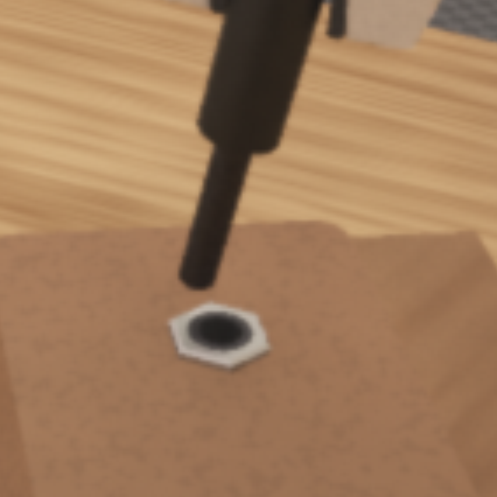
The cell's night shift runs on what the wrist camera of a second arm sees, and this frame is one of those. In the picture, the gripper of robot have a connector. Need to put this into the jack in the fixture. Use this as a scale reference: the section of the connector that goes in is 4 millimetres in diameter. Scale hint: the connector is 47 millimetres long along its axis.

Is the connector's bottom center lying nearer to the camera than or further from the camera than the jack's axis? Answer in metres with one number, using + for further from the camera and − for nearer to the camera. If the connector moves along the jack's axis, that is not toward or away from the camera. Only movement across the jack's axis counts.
0.0026
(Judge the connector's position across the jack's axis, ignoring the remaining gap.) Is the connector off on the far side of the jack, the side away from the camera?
Yes
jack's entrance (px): (220, 331)
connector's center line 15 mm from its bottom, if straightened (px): (209, 152)
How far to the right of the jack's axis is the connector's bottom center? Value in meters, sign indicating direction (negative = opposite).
-0.0032
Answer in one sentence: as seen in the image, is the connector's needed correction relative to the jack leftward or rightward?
Its needed correction is rightward.
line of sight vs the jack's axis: 55°
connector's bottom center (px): (195, 282)
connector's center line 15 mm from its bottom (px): (230, 158)
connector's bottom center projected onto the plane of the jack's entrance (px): (191, 313)
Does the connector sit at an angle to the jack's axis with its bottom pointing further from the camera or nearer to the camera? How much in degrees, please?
1° further
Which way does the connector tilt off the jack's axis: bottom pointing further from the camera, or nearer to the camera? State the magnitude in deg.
1° further
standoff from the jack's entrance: 0.0038 m
